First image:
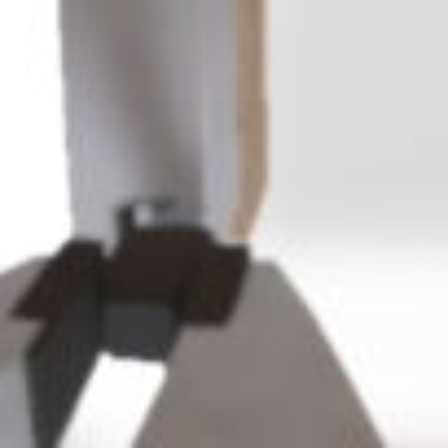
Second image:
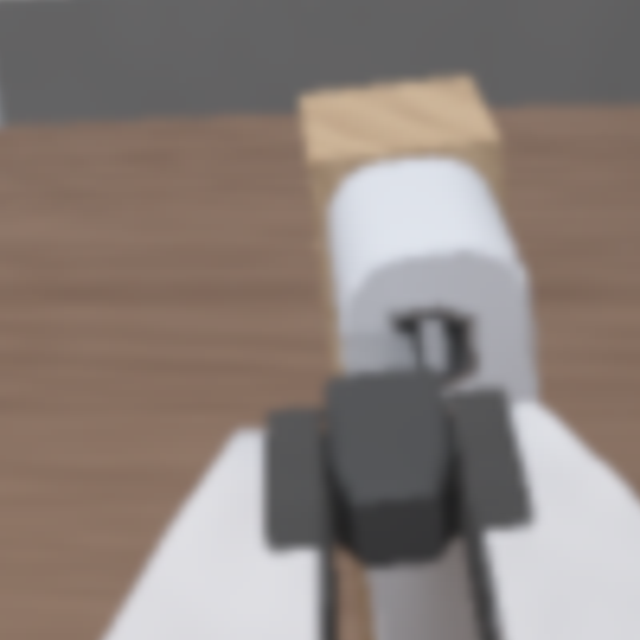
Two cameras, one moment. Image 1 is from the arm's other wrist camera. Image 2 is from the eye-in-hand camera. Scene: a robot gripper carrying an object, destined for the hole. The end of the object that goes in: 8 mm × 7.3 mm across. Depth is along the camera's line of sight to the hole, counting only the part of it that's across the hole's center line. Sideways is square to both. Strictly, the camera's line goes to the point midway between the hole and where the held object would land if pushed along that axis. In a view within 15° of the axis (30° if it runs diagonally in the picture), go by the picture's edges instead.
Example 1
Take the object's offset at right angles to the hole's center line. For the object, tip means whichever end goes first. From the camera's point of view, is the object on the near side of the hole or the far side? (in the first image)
The near side.
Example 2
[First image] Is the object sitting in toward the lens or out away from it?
in
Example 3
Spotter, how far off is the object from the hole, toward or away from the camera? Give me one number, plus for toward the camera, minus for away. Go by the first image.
+3 mm
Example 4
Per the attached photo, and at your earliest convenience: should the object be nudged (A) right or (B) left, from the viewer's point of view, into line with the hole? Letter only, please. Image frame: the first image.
B
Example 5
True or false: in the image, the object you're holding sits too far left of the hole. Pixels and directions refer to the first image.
False
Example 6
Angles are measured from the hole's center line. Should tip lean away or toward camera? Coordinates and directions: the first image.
toward
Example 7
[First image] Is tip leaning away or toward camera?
away
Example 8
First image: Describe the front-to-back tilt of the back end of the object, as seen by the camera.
Leaning toward the camera
